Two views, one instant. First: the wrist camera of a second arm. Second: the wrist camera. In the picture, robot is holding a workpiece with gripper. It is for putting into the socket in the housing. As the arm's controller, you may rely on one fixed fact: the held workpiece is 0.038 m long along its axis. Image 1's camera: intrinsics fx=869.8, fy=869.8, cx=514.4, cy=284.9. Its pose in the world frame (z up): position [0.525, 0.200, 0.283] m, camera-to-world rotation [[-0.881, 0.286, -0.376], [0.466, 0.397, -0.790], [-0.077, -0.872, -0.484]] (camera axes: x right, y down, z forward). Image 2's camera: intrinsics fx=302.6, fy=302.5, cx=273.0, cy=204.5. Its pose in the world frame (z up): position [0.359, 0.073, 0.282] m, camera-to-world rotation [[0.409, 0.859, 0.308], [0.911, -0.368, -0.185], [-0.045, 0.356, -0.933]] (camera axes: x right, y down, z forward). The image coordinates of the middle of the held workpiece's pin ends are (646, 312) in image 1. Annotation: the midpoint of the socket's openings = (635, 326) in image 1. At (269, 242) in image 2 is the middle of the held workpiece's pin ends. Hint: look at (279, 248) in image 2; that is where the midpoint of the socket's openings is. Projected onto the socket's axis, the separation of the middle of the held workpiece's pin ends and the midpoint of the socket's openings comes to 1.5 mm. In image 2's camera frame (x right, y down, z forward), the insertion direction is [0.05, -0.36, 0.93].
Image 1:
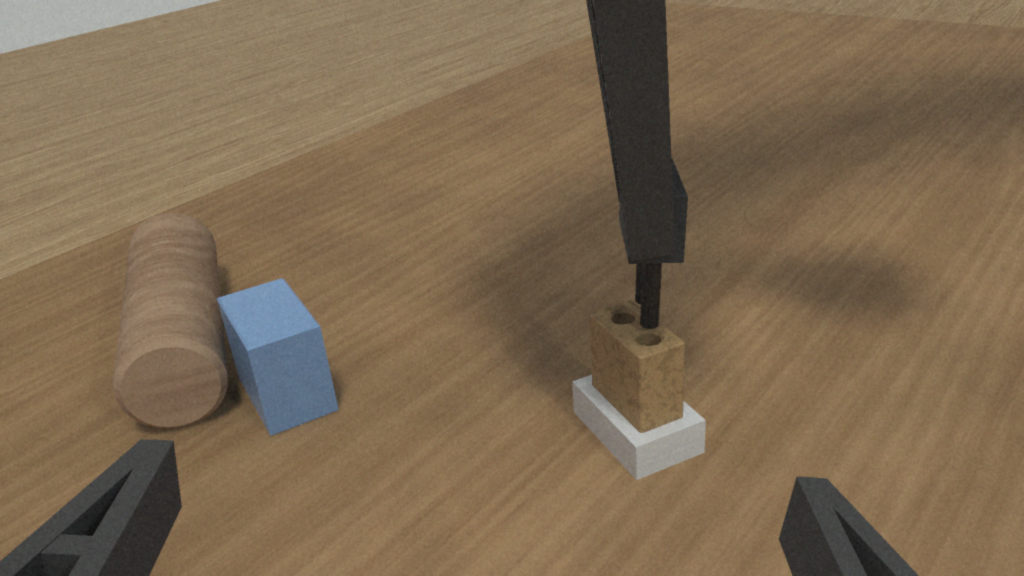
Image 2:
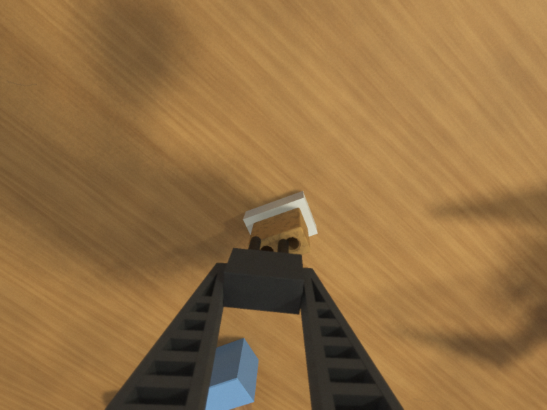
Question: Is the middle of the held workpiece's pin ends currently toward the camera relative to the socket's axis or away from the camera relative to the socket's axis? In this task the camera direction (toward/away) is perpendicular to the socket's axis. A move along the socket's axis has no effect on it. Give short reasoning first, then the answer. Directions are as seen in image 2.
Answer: Image 2: tip at (269, 242), socket at (279, 248)
Image 1: tip at (646, 312), socket at (635, 326)
Let g be the gap along the axis, d the offset away from image 2's camera, and s the offset to the right in image 2
s ≈ -4.4 mm
In image 2 it looks -2.4 mm out along the axis: 0.49 g + 0.87 d + 0.03 s = -2.4
In image 1 it looks 3.8 mm out along the axis: 0.85 g - 0.05 d - 0.53 s = 3.8
Solving: g = 1.5 mm, d = -3.5 mm
Answer: toward
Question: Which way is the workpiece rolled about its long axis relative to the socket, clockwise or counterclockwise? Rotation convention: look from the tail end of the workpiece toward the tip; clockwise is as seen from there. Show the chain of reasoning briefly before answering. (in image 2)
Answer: Across its tip, its midline runs from (250, 240) to (288, 244)
Matched to the socket, that would run from (252, 248) to (287, 236)
So it's rolled about 26° clockwise
Answer: clockwise
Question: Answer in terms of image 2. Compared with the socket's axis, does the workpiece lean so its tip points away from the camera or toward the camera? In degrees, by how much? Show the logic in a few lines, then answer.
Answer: If it were straight, the workpiece would be seen about 28° from end-on
It's seen about 26° from end-on
Its tail end leans 28 - 26 = 2° toward the camera, so its tip points away from the camera
Answer: away, 2 deg
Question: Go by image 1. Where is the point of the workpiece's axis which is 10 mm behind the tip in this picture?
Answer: (648, 278)
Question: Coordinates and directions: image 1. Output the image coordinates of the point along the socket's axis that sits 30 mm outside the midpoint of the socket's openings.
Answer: (634, 220)
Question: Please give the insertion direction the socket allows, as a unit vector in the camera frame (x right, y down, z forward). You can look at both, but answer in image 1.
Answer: [0.08, 0.87, 0.48]
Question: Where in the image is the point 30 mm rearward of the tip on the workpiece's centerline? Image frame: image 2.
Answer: (264, 280)
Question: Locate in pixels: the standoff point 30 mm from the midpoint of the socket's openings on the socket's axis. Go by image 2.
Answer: (276, 290)
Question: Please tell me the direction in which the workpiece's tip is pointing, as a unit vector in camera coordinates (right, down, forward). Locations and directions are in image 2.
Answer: [0.05, -0.32, 0.95]
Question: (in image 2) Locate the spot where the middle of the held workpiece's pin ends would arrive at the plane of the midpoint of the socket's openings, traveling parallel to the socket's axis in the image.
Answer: (269, 240)
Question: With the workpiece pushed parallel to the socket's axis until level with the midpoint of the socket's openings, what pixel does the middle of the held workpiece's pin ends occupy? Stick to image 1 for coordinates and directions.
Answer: (646, 316)
